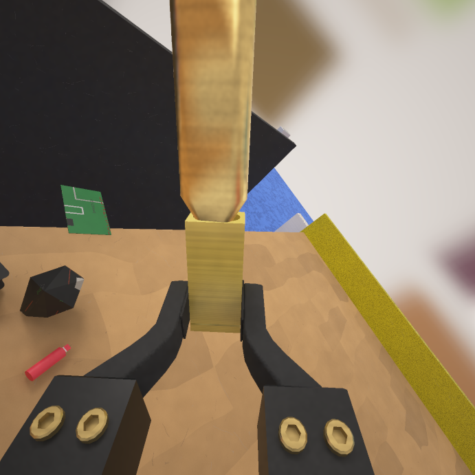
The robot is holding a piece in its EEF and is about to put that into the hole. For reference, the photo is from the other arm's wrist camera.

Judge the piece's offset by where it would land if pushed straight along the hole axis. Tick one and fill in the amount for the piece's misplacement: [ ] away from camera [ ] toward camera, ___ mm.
Toward camera, 27.2 mm
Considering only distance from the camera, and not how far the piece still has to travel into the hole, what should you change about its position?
Move it farther from the camera
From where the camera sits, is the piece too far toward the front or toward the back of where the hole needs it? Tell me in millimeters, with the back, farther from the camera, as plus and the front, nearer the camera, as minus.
-27.2 mm
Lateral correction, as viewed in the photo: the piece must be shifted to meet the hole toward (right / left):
Right
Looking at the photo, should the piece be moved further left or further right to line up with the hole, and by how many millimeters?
Further right, 0.7 mm
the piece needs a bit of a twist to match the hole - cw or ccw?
ccw
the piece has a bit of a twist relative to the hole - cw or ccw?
cw
